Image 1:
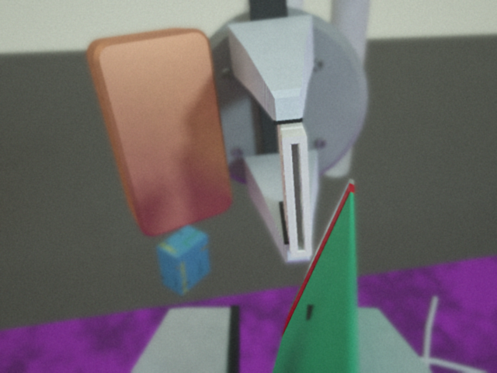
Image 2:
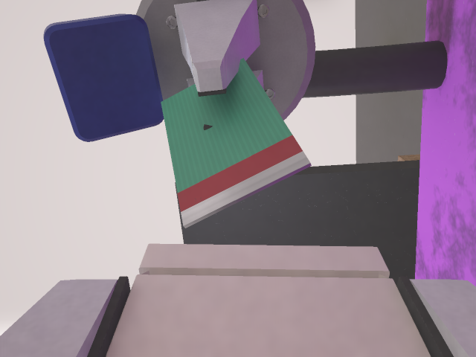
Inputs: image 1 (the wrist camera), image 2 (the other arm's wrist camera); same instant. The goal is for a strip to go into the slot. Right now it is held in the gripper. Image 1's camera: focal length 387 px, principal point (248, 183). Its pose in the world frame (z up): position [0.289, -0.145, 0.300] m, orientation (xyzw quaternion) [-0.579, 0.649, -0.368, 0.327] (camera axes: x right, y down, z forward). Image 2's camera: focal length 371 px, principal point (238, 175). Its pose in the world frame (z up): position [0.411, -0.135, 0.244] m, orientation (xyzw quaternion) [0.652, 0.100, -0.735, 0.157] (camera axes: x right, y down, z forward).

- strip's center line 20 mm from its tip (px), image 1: (309, 300)
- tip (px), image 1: (320, 247)
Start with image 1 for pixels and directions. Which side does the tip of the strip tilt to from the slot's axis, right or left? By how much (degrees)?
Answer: 10° right
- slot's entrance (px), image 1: (298, 201)
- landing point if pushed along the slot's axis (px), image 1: (305, 192)
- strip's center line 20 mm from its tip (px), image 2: (225, 140)
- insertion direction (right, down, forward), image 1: [0.00, -0.46, 0.89]
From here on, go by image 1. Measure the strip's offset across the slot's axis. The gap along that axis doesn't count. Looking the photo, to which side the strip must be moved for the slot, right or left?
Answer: Left
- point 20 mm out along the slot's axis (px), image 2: (258, 191)
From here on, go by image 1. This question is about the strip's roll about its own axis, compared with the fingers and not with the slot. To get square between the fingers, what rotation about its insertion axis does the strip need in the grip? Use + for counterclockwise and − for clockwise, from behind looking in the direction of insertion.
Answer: 20°
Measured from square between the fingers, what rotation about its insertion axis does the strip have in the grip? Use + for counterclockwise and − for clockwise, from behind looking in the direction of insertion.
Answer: -20°
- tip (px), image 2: (246, 196)
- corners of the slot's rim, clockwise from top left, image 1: (291, 145), (298, 144), (304, 250), (298, 251)
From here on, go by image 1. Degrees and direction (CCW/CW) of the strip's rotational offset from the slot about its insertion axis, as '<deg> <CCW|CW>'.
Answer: 25 CW
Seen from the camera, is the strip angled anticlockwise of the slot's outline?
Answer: No
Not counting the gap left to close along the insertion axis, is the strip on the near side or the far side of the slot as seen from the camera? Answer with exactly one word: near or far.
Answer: near
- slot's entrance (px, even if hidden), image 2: (261, 260)
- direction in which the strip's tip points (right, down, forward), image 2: [0.24, 0.63, -0.74]
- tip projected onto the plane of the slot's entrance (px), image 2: (246, 269)
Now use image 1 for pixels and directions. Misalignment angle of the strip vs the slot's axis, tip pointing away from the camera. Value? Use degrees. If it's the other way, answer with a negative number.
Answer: +17
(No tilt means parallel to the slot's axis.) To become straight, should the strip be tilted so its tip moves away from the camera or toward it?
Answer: It should be tilted so its tip moves toward the camera.
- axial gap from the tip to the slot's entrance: 21.4 mm
